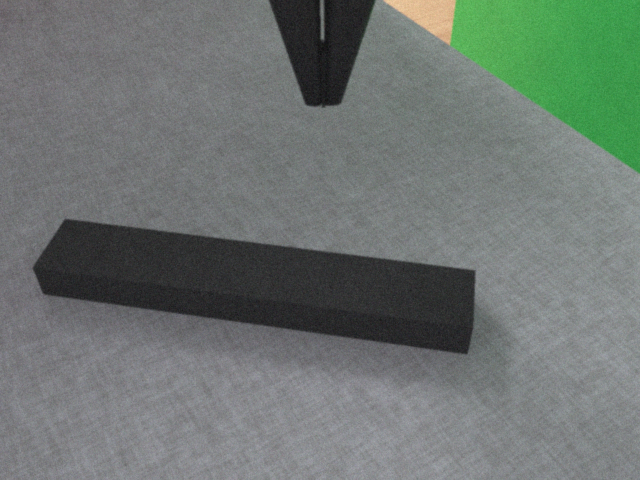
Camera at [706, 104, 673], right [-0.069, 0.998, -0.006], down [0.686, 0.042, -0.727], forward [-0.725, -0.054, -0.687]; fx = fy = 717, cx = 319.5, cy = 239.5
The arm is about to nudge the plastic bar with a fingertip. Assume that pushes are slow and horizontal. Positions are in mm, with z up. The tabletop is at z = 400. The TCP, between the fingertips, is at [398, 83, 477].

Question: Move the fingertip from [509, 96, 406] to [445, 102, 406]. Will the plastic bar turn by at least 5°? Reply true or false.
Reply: true
